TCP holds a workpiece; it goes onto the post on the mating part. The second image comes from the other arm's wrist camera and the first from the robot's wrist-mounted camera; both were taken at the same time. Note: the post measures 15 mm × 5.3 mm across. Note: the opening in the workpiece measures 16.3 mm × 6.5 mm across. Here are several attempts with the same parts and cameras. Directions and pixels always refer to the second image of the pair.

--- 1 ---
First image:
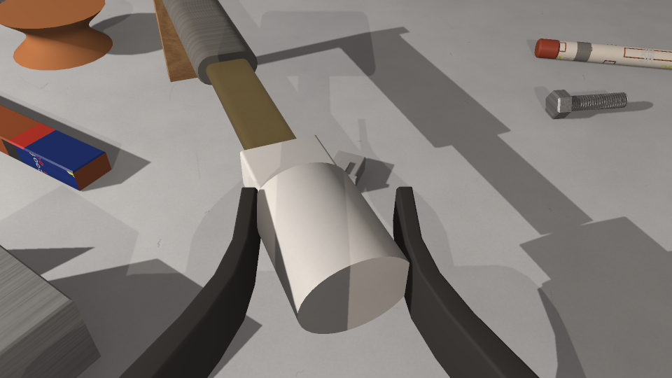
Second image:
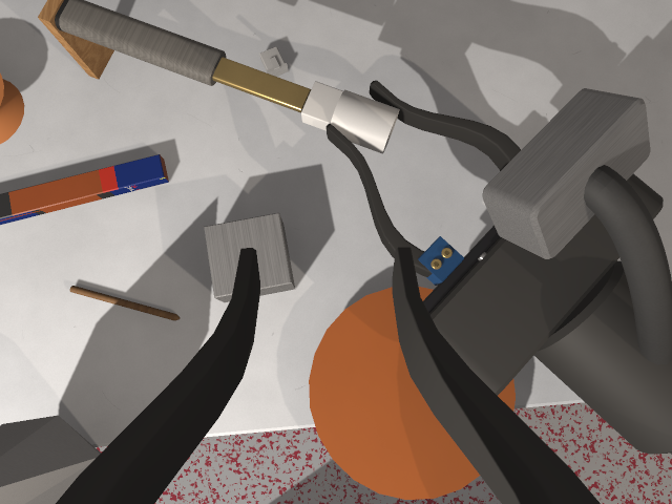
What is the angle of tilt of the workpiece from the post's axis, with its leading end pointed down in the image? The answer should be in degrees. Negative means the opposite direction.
0
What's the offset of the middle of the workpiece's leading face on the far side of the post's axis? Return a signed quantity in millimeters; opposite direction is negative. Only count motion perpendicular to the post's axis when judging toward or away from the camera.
-0.4
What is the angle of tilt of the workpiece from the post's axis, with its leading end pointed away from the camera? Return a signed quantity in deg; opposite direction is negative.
0
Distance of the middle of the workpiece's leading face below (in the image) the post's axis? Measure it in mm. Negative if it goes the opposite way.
-0.2
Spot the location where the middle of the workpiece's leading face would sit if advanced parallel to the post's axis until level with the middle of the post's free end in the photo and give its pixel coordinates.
[306, 100]

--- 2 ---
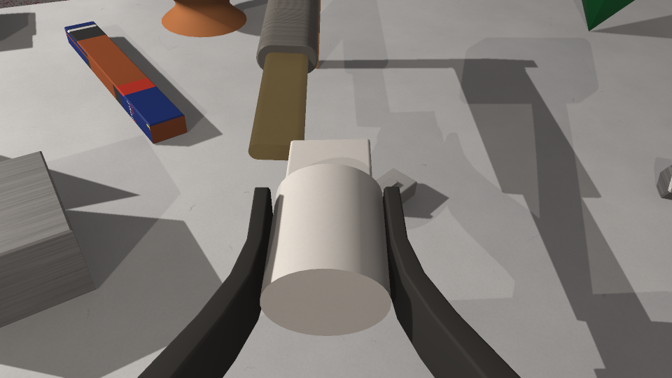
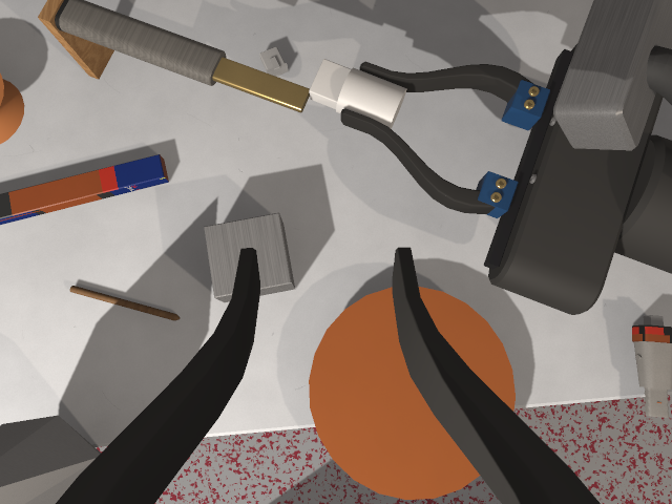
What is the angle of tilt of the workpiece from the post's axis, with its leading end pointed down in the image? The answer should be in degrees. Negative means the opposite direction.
-2
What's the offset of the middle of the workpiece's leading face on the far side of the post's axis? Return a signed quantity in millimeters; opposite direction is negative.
7.1
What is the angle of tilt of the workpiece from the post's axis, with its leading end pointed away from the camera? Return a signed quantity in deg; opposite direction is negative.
1
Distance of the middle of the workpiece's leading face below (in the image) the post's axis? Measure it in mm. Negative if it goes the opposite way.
-13.3
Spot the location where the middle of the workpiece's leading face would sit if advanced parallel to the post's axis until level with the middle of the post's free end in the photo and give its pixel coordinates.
[316, 78]

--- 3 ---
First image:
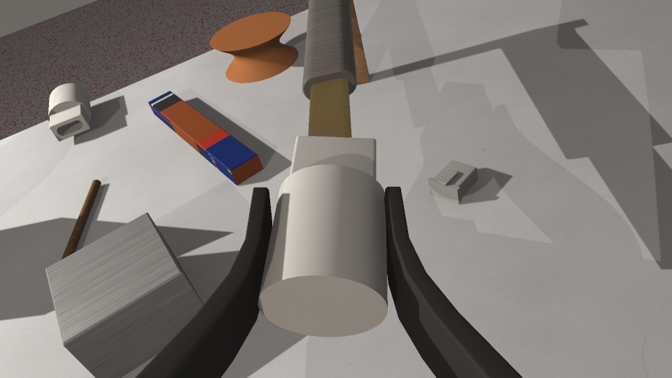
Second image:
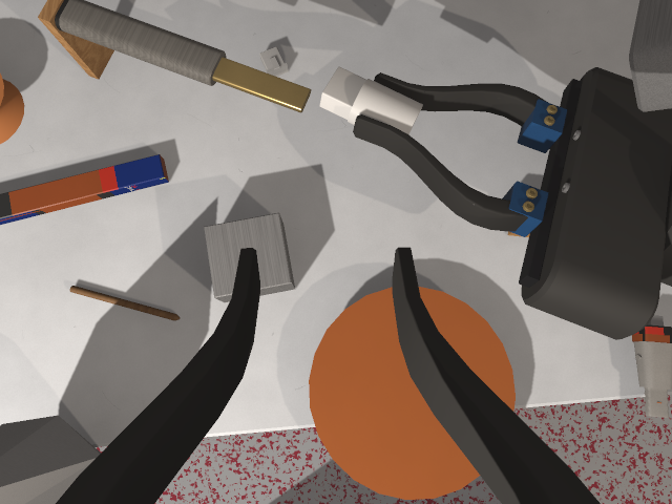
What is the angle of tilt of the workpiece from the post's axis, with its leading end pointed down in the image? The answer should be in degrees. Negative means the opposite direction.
-5
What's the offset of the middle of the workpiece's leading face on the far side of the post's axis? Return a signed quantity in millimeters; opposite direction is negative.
-11.0
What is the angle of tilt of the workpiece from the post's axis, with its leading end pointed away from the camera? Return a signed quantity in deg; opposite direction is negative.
0
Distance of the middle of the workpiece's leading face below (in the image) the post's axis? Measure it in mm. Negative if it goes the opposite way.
-11.5
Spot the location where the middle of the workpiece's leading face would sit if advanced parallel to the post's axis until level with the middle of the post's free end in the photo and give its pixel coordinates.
[308, 78]
